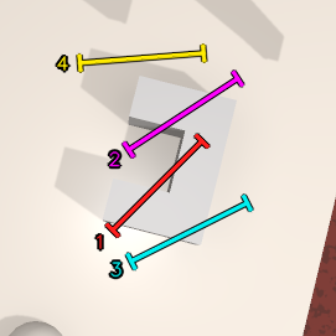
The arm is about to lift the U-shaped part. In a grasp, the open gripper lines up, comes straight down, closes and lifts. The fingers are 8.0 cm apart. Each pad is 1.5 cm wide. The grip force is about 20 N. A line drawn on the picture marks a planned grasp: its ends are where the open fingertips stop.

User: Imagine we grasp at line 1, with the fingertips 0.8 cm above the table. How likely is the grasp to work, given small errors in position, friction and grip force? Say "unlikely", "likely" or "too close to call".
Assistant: unlikely
